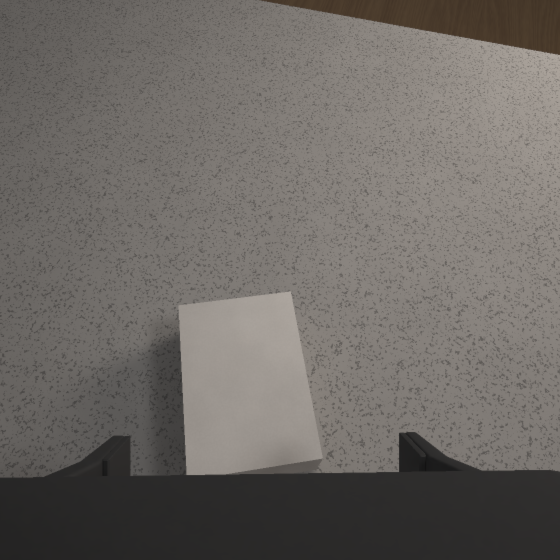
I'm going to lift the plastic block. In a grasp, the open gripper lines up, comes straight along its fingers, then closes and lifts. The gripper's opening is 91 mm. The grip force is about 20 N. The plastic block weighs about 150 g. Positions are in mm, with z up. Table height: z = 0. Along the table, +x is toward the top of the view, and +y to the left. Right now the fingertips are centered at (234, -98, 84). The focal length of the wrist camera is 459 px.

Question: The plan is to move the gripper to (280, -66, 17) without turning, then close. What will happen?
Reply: A finger hits the plastic block on the way in.

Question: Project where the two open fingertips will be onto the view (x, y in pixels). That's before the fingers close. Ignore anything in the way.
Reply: (116, 385) and (293, 384)

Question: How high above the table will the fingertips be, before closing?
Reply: 17 mm

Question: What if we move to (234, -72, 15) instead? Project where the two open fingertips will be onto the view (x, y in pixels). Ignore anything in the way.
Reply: (112, 483) and (307, 480)

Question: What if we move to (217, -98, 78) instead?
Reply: (126, 513) and (401, 508)

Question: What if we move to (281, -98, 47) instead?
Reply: (168, 362) and (365, 361)
